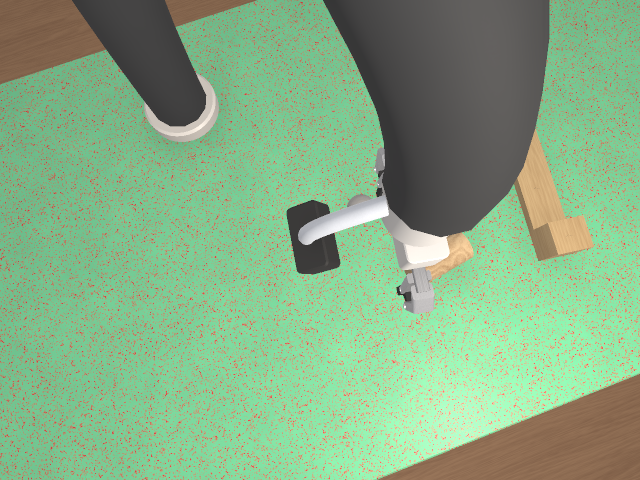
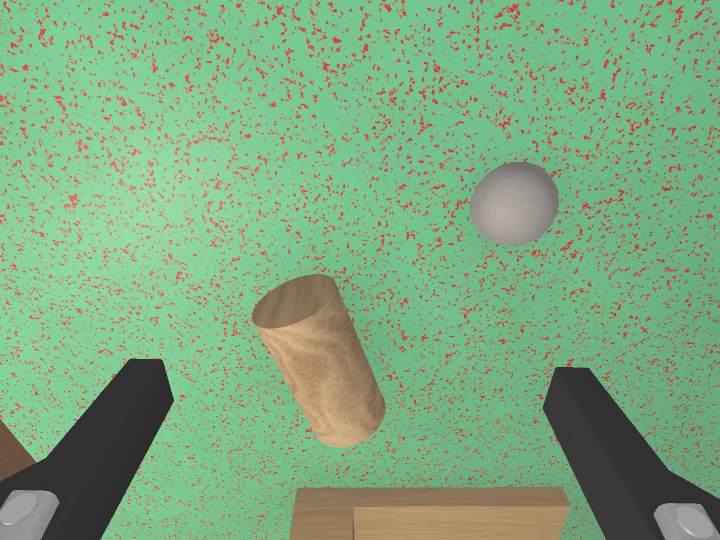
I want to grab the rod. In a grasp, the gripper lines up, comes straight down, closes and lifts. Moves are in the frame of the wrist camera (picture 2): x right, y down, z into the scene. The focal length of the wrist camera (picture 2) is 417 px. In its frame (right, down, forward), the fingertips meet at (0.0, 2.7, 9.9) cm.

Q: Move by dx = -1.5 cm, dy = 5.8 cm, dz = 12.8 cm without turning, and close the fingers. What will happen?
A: The fingers miss it, and close on air.

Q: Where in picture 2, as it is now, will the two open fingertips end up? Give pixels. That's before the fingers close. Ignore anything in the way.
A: (249, 425) and (415, 428)

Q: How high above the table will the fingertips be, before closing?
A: 1.0 cm

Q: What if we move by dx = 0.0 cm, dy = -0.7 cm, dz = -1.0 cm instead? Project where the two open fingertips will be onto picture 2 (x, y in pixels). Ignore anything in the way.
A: (147, 362) and (569, 370)

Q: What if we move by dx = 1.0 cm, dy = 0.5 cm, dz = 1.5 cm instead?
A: (230, 385) and (558, 391)

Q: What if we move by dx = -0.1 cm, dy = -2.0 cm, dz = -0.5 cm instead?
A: (154, 296) and (552, 304)
